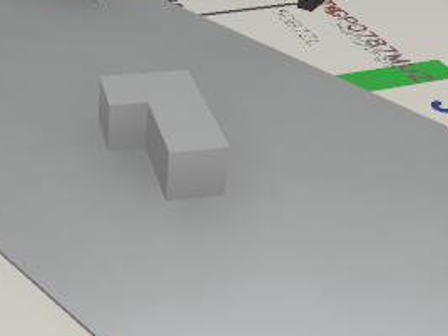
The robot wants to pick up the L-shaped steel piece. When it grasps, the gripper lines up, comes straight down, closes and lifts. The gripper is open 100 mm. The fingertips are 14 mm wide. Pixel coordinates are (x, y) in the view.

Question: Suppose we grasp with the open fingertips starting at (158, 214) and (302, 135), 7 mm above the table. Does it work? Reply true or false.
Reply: false
